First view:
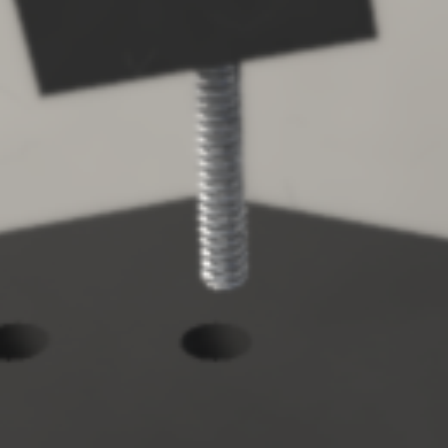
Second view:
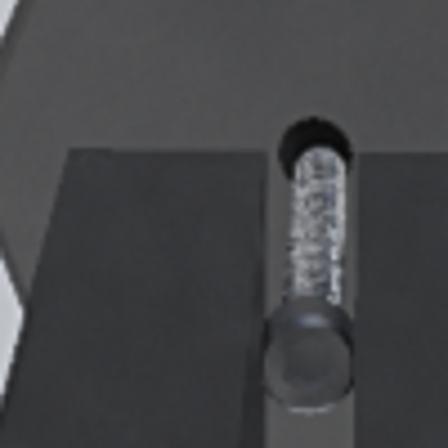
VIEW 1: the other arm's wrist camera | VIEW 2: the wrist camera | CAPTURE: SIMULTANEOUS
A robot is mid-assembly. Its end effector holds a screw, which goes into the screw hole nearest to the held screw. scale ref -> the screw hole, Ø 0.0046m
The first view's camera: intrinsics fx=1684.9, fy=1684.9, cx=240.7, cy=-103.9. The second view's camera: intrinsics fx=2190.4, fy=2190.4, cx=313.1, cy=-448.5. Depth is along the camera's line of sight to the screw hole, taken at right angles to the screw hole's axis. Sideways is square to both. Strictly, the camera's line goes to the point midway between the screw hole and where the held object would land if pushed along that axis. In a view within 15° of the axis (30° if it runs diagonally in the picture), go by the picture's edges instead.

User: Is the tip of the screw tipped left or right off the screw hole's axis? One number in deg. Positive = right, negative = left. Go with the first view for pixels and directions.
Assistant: 1

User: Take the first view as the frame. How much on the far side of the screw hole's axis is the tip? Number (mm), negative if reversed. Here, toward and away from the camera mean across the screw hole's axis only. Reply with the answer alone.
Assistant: -0.9

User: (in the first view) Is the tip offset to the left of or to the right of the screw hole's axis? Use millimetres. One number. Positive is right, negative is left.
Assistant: 0.5

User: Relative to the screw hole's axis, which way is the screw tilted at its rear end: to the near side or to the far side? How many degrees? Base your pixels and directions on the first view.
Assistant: Near side, 6°

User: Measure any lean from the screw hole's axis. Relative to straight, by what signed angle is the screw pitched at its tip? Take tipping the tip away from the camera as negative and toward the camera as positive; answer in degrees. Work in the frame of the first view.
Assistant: -6°
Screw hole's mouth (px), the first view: (215, 341)
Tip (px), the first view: (224, 278)
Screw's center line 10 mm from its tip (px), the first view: (220, 138)
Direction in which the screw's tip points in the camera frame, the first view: [0.02, 0.93, 0.37]
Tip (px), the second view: (320, 172)
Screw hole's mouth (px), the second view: (315, 154)
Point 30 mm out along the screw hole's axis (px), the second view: (235, 348)
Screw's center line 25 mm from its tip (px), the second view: (309, 351)
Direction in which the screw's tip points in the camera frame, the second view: [0.02, -0.05, 1.00]
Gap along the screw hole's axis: 5.1 mm
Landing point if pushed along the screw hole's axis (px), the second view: (330, 146)
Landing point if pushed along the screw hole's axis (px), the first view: (224, 349)

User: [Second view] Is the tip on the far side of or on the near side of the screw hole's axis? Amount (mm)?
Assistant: Near side, 0.9 mm

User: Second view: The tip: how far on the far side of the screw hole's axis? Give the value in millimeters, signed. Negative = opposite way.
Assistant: -0.9
